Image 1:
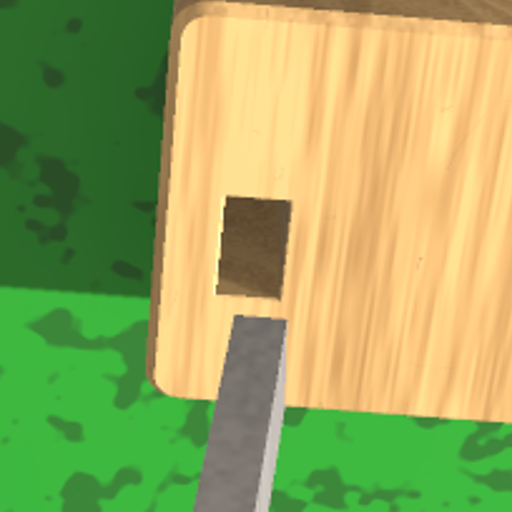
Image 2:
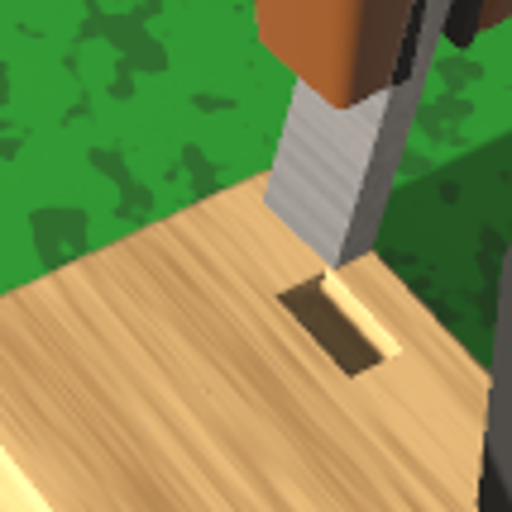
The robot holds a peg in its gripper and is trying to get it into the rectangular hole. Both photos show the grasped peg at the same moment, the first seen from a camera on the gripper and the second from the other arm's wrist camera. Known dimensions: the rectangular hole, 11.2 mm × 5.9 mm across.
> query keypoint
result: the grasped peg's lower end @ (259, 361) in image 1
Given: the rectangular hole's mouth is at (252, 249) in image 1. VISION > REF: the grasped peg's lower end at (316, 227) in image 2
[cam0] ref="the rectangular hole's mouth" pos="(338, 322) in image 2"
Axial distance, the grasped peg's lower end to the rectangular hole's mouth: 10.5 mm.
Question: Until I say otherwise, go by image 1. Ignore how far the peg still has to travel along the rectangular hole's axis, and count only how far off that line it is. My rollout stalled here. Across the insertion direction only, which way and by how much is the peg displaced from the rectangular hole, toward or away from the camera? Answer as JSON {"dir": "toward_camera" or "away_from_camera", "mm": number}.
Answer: {"dir": "away_from_camera", "mm": 4}
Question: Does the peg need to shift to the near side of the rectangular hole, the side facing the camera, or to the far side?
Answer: near
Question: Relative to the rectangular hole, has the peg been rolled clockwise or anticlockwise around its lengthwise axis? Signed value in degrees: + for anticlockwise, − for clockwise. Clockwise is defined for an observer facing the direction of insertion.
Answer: 4
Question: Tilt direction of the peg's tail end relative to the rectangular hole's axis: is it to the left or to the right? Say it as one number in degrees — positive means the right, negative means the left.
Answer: -6
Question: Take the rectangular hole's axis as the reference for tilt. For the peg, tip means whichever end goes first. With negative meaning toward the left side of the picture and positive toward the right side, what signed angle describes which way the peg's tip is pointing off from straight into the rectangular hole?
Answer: +6°
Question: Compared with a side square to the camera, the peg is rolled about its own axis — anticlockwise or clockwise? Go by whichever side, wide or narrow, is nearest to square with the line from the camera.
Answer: anticlockwise
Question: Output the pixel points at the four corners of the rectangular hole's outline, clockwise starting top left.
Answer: (225, 196), (290, 202), (279, 300), (215, 295)
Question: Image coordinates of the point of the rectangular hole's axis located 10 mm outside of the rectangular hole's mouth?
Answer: (250, 321)
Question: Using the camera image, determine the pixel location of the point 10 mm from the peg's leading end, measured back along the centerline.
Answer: (244, 444)
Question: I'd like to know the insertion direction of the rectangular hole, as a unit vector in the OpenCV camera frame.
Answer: [0.01, -0.44, 0.90]
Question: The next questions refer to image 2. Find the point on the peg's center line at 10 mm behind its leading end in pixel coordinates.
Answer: (339, 150)
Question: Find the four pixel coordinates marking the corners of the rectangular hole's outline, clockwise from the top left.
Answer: (276, 294), (326, 269), (401, 350), (350, 377)
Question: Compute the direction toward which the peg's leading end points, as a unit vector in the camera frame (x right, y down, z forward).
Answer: [-0.12, 0.75, 0.65]
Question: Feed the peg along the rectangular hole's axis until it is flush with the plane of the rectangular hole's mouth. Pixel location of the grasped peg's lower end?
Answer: (302, 299)
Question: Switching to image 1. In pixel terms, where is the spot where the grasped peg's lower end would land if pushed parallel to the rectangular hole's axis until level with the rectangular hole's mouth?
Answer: (261, 284)
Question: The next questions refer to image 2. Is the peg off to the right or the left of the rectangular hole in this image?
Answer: The left
